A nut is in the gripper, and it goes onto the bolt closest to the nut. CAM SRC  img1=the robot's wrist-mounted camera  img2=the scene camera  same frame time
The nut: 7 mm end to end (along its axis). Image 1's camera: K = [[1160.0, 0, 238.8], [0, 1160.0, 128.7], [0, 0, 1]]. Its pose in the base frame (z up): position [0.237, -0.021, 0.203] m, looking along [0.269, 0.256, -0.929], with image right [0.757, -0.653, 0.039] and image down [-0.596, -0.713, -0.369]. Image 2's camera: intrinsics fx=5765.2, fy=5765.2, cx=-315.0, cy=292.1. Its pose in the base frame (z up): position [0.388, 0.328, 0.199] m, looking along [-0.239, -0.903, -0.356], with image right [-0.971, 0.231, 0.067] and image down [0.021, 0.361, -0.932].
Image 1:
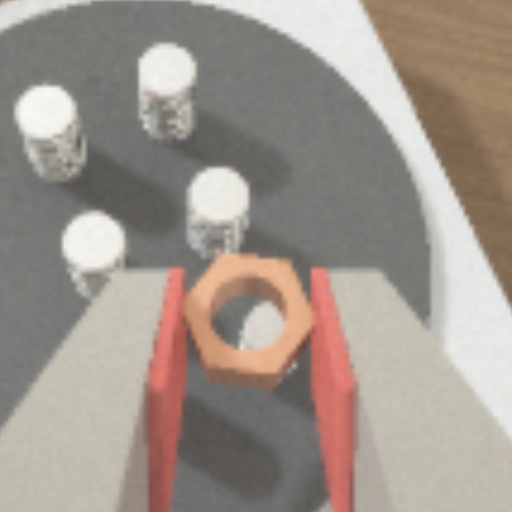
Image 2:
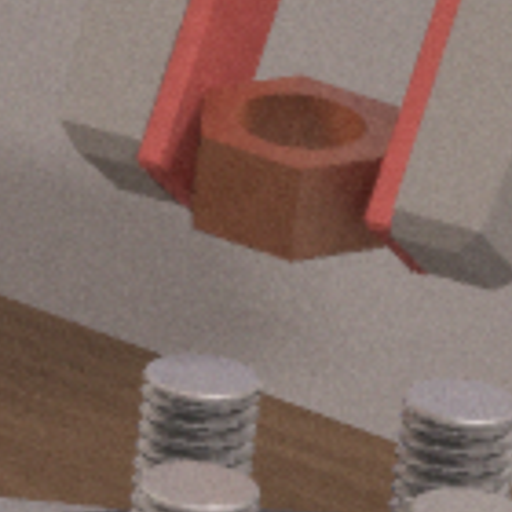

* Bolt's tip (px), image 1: (275,331)
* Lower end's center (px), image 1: (247,330)
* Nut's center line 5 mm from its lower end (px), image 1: (248,317)
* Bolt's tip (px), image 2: (203,373)
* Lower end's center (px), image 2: (289,215)
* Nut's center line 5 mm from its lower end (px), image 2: (298,146)
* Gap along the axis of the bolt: 11.4 mm
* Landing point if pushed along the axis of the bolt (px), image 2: (271,376)
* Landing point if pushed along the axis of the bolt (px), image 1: (243,350)
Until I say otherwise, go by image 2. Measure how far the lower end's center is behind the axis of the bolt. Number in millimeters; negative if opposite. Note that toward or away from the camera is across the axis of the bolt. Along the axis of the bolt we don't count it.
0.9
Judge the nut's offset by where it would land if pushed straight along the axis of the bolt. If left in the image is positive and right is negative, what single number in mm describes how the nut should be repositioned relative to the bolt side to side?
+4.5 mm
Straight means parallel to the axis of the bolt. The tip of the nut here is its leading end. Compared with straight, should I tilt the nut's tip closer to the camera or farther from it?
Closer to the camera.
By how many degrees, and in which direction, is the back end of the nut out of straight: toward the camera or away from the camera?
6°, toward the camera
